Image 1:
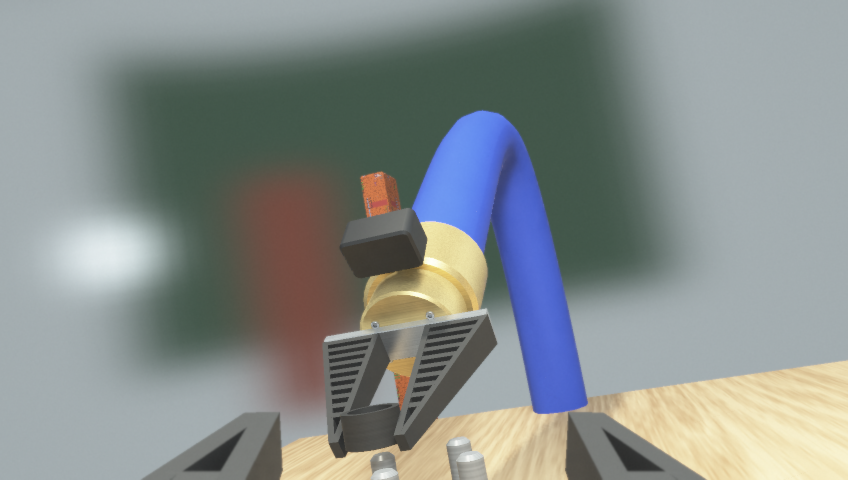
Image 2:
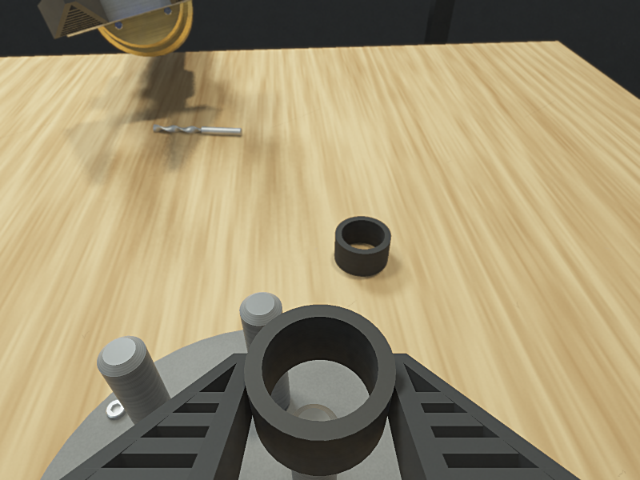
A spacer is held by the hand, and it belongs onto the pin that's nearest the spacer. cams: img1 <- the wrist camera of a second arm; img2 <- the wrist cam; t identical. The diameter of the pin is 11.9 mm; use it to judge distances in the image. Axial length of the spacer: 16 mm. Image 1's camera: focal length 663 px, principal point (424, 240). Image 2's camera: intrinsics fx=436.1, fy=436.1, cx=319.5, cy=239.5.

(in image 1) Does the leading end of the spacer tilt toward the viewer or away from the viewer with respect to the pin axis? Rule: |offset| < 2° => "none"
none
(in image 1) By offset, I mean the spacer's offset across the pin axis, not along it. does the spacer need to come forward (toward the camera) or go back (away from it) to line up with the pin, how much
back, 1.4 mm
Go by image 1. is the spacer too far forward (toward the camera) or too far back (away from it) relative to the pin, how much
too far forward, 1.4 mm
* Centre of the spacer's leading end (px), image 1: (375, 444)
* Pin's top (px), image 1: (381, 453)
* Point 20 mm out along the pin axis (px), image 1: (374, 411)
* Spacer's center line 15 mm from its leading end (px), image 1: (370, 412)
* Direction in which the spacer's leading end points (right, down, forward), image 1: [0.17, 0.98, -0.11]
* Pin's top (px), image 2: (313, 425)
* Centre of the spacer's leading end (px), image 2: (320, 405)
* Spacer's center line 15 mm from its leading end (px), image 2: (320, 368)
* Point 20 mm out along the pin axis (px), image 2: (312, 378)
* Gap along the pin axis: 5.1 mm
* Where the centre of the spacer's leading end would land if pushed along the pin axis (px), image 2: (319, 415)
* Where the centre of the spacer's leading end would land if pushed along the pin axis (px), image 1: (377, 455)
